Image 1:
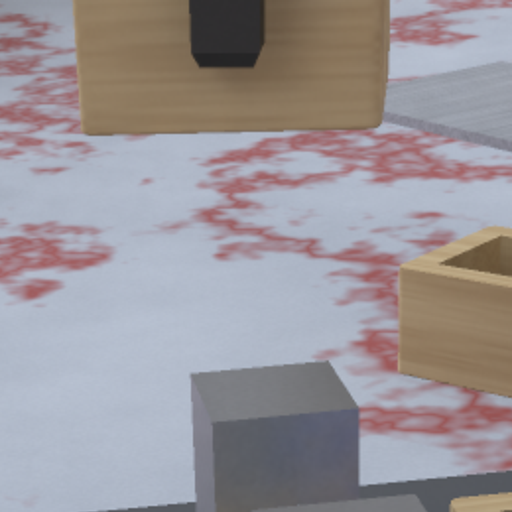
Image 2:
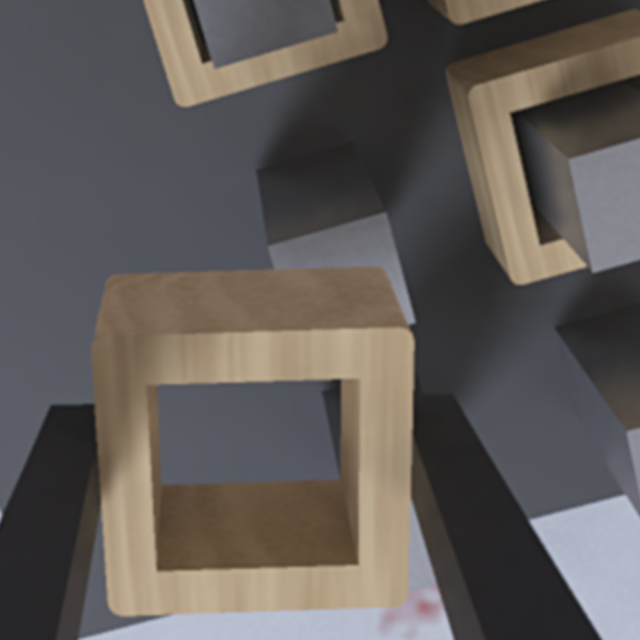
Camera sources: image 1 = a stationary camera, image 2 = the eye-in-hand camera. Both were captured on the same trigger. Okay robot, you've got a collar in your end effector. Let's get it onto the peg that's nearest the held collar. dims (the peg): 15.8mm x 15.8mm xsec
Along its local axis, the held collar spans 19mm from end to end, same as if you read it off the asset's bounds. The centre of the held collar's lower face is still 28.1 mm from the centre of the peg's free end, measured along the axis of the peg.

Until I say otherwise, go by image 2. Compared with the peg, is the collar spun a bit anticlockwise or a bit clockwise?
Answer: clockwise
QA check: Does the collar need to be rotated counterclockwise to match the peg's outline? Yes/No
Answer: Yes
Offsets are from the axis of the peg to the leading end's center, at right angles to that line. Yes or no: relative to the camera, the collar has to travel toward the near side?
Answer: Yes
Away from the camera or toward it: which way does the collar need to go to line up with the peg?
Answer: toward
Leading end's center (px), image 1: (242, 100)
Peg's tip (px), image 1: (272, 390)
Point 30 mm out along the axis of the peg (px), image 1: (266, 108)
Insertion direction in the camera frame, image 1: [0.05, 0.87, 0.48]
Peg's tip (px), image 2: (342, 284)
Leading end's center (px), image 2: (249, 399)
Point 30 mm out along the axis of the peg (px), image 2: (368, 372)
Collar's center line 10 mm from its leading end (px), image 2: (252, 437)
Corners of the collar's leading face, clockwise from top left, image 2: (104, 273), (388, 265), (384, 517), (119, 525)
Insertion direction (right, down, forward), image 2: [-0.01, -0.35, 0.94]
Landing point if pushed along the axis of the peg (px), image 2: (242, 314)
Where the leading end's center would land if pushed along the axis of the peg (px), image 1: (249, 351)
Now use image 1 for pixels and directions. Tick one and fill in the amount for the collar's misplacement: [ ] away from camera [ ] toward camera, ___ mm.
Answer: Away from camera, 13 mm
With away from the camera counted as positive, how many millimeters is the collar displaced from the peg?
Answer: 13 mm
